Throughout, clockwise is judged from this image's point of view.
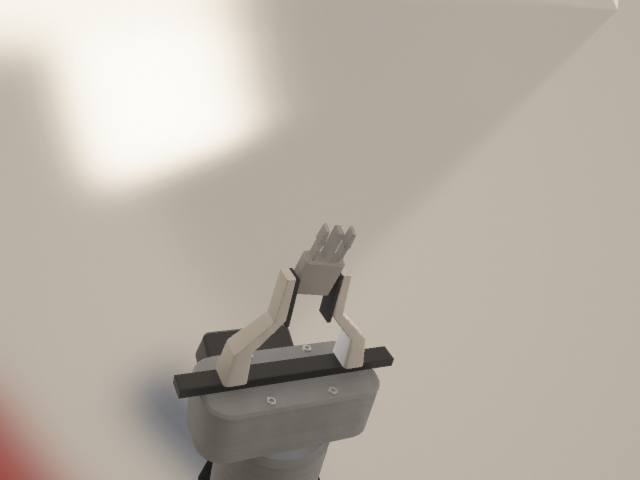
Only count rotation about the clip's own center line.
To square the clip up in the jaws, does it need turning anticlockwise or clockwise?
Anticlockwise

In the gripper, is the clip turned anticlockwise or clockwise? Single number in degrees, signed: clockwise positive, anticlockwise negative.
8

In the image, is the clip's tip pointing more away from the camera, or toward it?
Toward
